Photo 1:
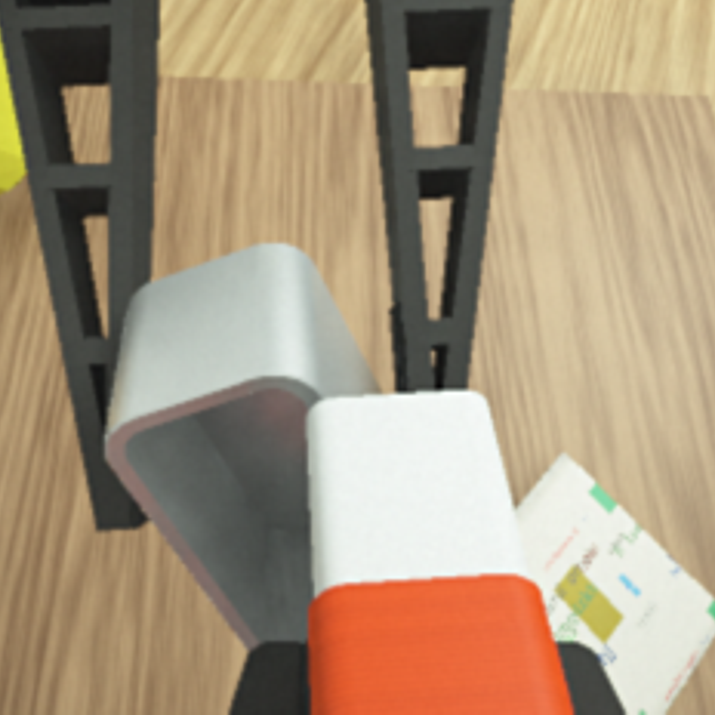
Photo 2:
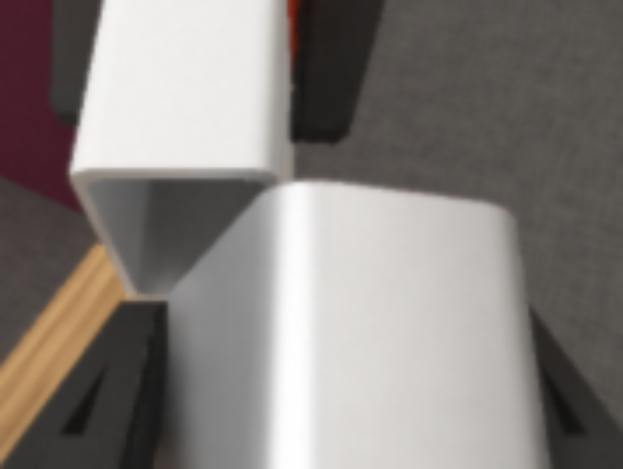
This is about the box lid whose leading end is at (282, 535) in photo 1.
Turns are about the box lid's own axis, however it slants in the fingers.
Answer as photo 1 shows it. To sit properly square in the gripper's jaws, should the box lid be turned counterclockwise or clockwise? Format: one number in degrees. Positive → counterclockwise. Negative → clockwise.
-21

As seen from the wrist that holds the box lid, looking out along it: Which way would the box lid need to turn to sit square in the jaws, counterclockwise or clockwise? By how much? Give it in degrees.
21 degrees counterclockwise

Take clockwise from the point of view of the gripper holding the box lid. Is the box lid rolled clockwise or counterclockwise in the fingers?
clockwise

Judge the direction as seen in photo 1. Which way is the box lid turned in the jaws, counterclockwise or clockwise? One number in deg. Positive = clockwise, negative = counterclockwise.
-21

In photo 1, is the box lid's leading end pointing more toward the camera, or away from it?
toward
